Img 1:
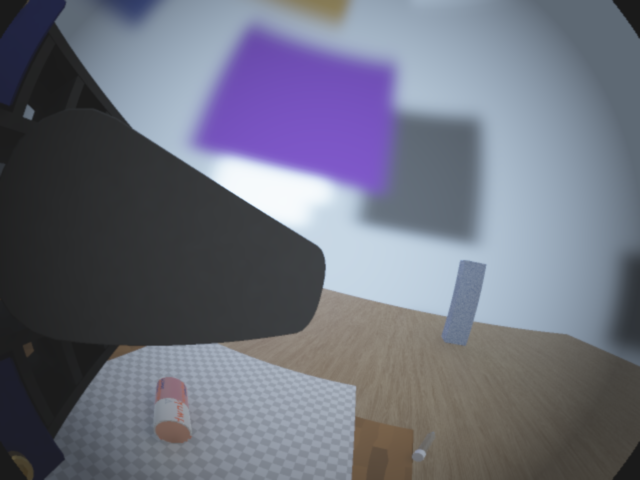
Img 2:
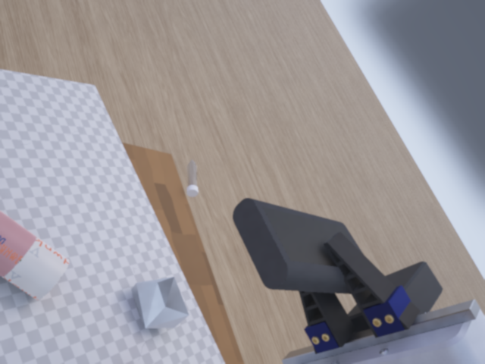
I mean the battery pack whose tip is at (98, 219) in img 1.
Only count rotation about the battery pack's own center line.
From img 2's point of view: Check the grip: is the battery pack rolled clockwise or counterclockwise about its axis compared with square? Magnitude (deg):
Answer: 17° counterclockwise

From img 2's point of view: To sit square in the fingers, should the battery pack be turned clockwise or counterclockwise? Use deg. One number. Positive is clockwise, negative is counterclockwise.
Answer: 17

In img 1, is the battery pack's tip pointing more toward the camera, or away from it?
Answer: Away
